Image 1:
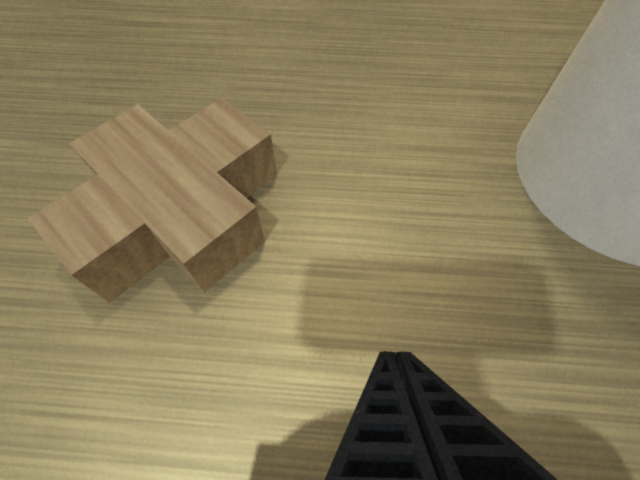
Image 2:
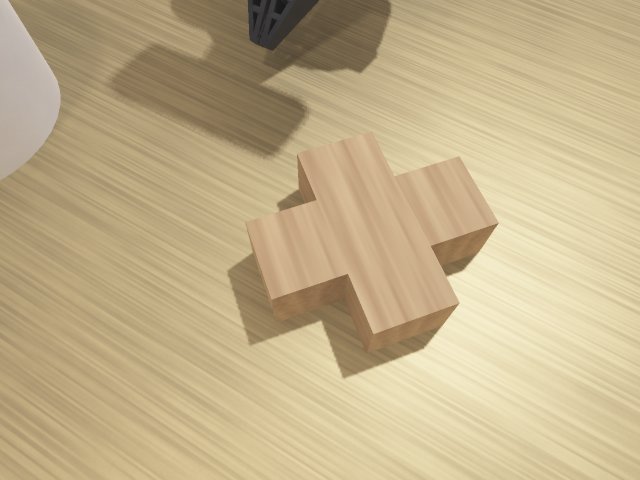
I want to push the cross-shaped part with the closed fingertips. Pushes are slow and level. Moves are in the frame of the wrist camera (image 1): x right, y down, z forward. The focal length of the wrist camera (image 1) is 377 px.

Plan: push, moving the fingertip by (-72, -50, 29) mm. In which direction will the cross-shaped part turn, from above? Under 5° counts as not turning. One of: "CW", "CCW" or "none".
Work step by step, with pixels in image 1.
The push goes from (394, 361) to (176, 194).
In image 1, it goes mostly left.
The center of mass is at (169, 193). Projected to the push's height, it's at (164, 186).
The push's line passes through the center of mass.
Pushing left, through the center of mass, slides it with almost no turn.
Answer: none
